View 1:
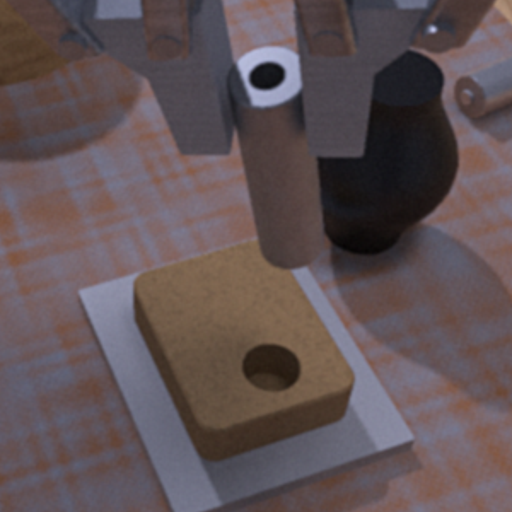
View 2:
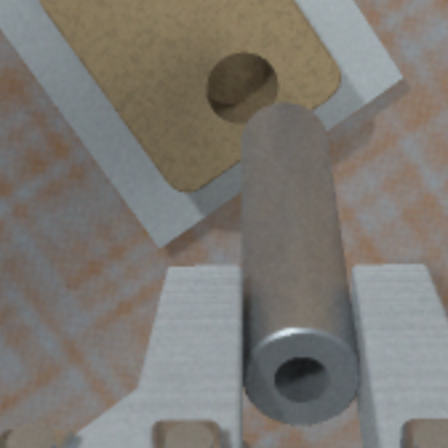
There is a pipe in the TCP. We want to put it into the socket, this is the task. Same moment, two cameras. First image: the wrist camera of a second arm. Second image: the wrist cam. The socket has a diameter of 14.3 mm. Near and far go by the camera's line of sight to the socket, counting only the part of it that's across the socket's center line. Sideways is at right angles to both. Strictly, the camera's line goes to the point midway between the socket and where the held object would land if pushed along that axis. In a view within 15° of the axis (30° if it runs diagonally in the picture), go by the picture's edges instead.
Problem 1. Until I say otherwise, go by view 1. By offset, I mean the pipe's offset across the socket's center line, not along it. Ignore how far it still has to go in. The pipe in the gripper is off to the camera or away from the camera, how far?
Away from the camera, 3.6 mm.
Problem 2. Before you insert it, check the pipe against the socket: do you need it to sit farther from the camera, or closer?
Closer
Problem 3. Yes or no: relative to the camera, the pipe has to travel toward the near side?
Yes
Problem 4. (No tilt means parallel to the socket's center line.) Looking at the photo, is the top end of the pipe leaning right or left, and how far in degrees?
Left, 9°
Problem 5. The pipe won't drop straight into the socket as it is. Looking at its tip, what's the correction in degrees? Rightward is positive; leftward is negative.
-9°
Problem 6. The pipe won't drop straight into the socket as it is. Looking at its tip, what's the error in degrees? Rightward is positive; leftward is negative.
+9°
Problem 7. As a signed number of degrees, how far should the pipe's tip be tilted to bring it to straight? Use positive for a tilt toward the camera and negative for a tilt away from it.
+11°
